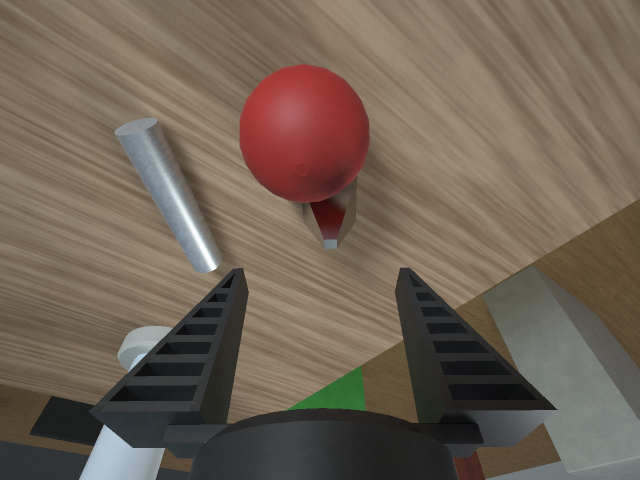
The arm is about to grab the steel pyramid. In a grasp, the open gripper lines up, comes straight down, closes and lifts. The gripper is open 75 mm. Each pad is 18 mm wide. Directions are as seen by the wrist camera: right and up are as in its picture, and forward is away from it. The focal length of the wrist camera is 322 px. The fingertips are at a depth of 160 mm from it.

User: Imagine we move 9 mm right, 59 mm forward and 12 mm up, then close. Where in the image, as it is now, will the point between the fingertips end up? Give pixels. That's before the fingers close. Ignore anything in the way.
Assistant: (334, 251)

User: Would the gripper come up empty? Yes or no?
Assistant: Yes

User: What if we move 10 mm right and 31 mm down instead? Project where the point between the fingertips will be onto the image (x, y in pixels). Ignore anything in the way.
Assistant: (341, 342)

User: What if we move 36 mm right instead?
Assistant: (393, 280)
